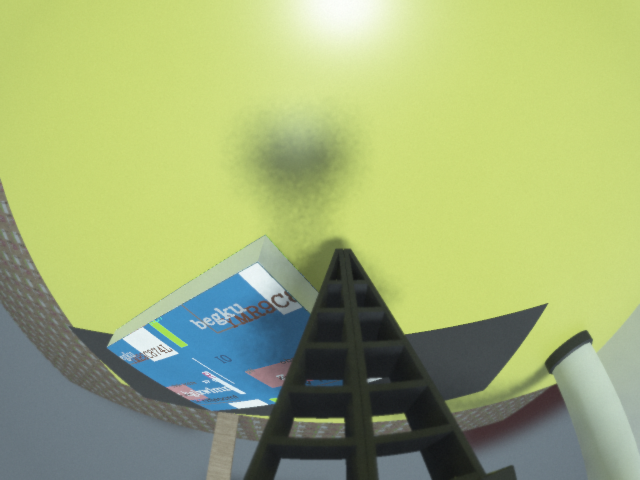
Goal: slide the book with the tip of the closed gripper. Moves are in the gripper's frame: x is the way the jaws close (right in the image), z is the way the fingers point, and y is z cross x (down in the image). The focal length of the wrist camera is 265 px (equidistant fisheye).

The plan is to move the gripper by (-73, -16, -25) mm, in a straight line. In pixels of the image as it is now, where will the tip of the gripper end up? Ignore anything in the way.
(168, 266)

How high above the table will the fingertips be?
44 mm

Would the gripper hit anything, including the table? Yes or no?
No

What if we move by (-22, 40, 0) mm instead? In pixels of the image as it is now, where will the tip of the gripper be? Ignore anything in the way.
(299, 313)

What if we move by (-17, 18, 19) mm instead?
(308, 264)

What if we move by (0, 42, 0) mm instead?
(337, 315)
